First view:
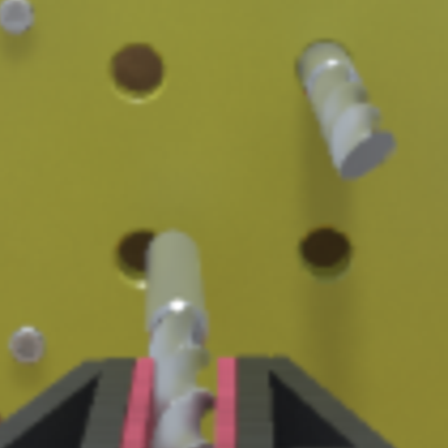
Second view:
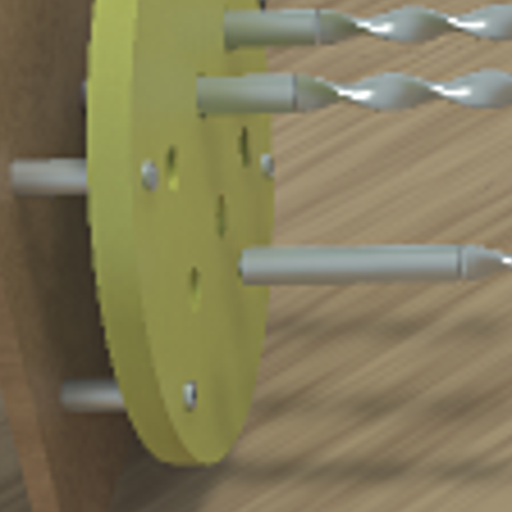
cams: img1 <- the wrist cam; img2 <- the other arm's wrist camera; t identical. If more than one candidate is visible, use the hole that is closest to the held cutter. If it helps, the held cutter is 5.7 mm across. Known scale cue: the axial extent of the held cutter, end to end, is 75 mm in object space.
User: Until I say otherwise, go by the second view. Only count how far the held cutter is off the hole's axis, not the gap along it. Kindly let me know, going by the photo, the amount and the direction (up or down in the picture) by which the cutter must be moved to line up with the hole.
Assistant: Down, 3.4 mm
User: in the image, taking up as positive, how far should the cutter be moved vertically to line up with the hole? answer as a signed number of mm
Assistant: -3.4 mm
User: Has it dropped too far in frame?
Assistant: No
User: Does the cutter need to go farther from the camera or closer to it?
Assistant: Closer to the camera, by 2.1 mm.
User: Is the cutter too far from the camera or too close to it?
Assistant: Too far from the camera, by 2.1 mm.
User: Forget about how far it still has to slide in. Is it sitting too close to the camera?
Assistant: No
